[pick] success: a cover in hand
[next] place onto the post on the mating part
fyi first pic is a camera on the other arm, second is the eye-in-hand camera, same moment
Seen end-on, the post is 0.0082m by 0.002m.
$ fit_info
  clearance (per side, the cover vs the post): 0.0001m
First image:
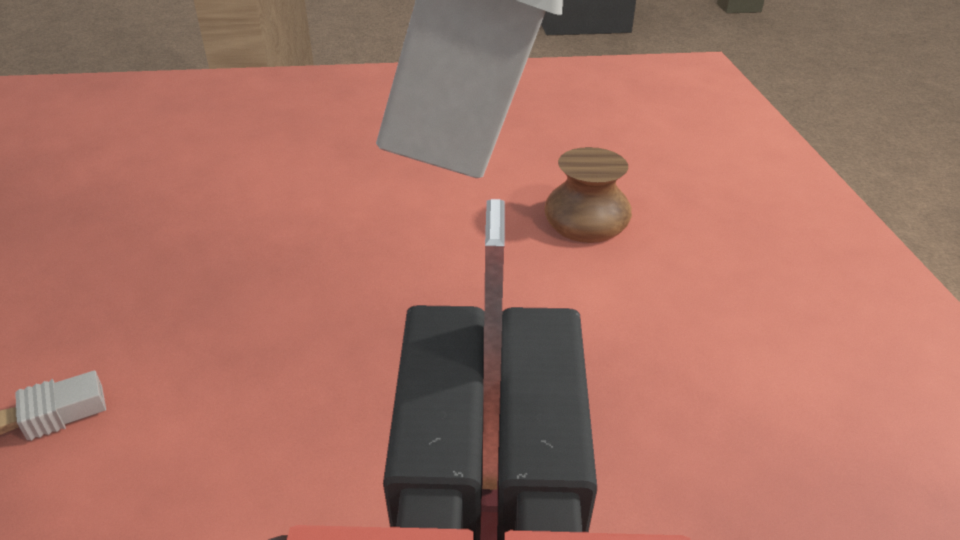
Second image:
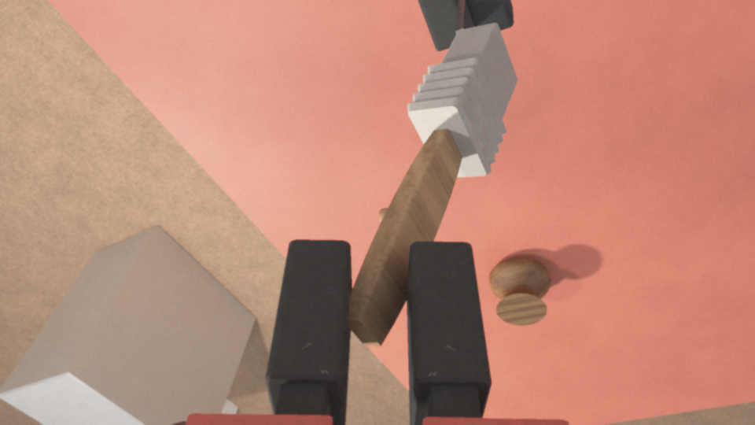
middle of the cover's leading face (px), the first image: [433, 129]
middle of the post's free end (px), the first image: [495, 218]
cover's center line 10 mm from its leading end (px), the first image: [465, 29]
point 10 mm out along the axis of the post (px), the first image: [496, 133]
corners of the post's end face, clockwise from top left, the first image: [491, 199], [500, 199], [499, 239], [489, 238]
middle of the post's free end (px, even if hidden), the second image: [464, 45]
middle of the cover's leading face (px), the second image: [488, 55]
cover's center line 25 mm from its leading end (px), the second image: [455, 128]
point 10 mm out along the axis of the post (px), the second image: [463, 63]
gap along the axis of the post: 1.0 cm
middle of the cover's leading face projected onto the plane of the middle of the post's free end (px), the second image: [488, 37]
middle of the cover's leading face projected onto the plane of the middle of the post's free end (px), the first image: [437, 217]
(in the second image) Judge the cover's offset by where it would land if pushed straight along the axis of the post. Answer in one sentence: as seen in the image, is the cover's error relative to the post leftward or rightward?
Its error is rightward.
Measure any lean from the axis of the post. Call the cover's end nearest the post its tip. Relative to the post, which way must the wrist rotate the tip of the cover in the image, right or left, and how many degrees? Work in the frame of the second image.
Left, 15 degrees
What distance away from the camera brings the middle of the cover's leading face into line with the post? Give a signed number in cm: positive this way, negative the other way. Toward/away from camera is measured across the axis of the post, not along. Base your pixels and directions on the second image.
0.2
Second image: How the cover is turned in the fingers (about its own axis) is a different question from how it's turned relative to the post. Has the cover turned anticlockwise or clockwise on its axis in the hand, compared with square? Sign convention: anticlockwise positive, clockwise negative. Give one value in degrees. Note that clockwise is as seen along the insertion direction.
28
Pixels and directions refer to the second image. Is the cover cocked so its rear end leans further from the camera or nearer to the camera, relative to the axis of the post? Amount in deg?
12° further
